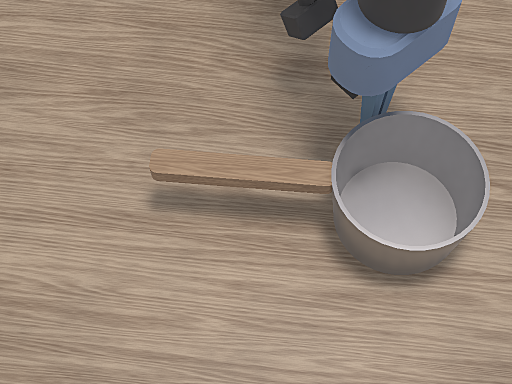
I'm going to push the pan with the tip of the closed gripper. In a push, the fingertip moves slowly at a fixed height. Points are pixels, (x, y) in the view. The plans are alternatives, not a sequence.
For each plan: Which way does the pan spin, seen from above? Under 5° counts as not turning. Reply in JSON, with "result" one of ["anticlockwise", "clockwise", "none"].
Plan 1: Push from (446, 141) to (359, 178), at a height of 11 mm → {"result": "anticlockwise"}
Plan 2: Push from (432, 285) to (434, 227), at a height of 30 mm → {"result": "anticlockwise"}
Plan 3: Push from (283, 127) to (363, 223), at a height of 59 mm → {"result": "anticlockwise"}
